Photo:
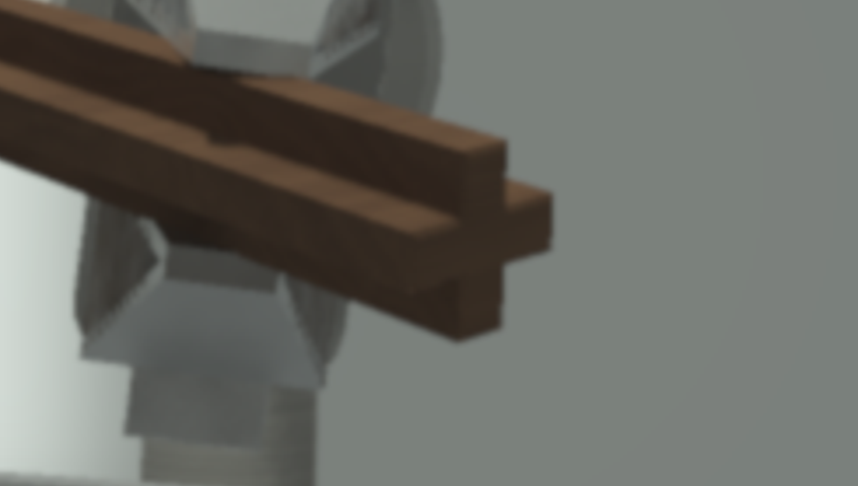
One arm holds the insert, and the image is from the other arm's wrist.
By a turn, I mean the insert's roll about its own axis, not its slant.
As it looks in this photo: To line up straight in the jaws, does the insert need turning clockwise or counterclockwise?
clockwise

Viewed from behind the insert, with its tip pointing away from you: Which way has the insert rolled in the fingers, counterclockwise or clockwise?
clockwise

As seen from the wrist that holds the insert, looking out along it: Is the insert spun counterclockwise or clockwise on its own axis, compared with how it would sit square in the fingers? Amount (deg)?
clockwise, 11°

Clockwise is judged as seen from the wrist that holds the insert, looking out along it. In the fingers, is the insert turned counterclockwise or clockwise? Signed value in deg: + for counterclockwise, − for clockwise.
-11
